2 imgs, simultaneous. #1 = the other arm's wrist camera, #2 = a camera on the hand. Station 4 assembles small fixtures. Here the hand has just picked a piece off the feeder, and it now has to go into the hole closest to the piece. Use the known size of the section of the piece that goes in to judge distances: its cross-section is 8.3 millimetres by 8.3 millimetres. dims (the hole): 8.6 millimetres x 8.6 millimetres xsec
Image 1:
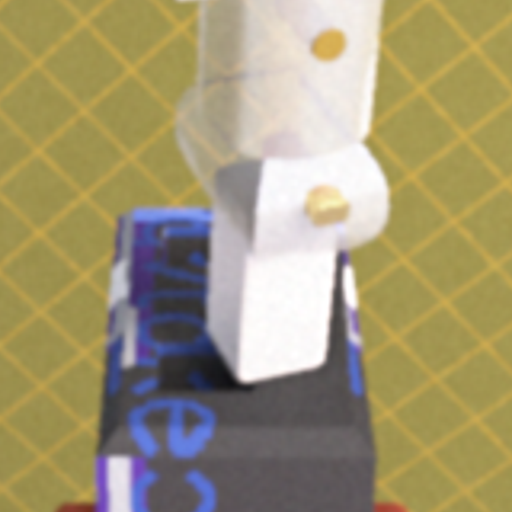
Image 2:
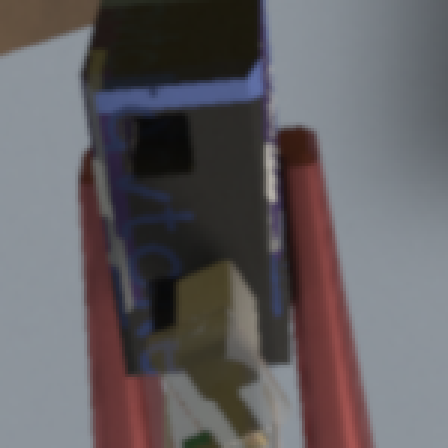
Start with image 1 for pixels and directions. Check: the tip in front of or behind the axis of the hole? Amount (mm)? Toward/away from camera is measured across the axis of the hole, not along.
Behind, 2.2 mm

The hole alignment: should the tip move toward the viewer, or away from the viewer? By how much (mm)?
Toward, 2.2 mm

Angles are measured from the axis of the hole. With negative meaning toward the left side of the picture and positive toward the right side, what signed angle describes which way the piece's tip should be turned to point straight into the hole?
+2°

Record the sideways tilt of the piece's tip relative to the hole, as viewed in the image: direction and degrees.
Left, 2°

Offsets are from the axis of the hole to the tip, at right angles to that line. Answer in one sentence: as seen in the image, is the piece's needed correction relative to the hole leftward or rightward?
Its needed correction is leftward.

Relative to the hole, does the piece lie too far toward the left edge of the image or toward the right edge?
It lies too far toward the right edge.

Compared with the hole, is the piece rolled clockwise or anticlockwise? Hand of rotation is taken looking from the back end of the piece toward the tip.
Anticlockwise

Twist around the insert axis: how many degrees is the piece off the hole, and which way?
21°, counterclockwise

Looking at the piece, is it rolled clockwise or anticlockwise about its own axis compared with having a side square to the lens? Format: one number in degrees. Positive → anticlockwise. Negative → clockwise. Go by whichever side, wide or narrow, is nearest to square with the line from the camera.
25

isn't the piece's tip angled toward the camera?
no

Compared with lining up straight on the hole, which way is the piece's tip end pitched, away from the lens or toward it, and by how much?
Away from the lens, 9°
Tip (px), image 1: (264, 346)
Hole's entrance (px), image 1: (205, 365)
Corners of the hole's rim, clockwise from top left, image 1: (157, 341), (252, 341), (254, 391), (155, 391)
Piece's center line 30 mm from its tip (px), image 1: (286, 51)
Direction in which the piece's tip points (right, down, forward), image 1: [-0.04, 0.78, 0.63]
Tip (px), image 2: (216, 290)
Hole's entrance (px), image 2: (179, 304)
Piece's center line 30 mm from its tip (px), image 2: (222, 432)
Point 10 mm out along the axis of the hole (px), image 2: (176, 339)
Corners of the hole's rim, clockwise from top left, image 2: (144, 279), (207, 274), (214, 329), (152, 334)
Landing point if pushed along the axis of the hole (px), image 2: (216, 288)
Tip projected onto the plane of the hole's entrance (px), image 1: (264, 353)

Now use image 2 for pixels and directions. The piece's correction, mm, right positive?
-4.8 mm

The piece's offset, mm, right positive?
4.8 mm
